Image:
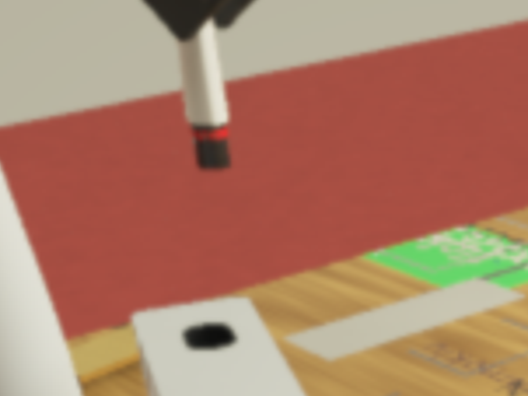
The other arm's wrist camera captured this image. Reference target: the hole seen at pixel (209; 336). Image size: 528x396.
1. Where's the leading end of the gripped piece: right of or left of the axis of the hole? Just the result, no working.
Right

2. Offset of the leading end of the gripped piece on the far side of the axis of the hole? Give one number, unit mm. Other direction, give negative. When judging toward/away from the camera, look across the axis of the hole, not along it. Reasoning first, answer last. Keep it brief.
Bottom at (214, 166), hole at (209, 336)
Gap along the axis ≈ 3.8 mm
Pushed straight in, it lands at (216, 182)
Its miss has a component of 149.9 px away from the camera
Scale that way ≈ 1.35 px/mm
Offset = 149.9 / 1.35 = 111.0 mm
Answer: 111.0
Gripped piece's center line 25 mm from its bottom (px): (197, 56)
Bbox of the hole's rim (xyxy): [181, 322, 237, 351]
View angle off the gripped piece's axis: 82°
